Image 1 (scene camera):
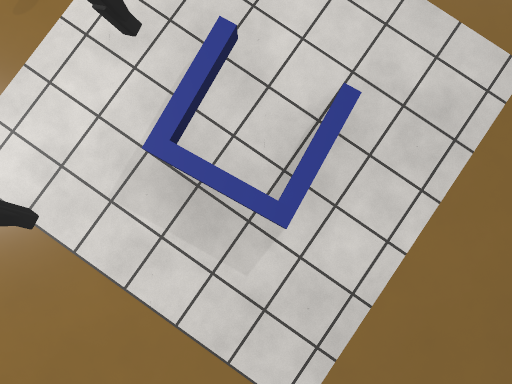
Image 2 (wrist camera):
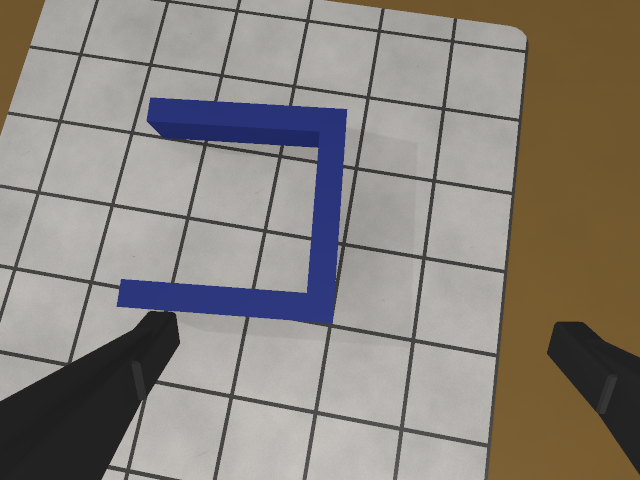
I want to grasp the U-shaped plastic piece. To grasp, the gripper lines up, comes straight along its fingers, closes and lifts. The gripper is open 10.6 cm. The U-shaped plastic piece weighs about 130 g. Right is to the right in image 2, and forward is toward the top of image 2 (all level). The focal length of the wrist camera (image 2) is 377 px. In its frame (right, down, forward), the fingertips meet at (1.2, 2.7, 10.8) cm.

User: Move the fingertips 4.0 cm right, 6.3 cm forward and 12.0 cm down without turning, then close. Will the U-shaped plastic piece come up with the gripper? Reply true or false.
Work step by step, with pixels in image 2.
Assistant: Open fingertips: (322, 212) and (492, 215)
Their height above the table: 1.6 cm
Way in: a finger hits the U-shaped plastic piece at (319, 227).
Answer: false

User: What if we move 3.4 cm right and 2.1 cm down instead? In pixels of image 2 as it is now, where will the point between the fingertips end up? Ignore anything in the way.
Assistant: (457, 328)

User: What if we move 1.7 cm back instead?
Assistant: (363, 397)
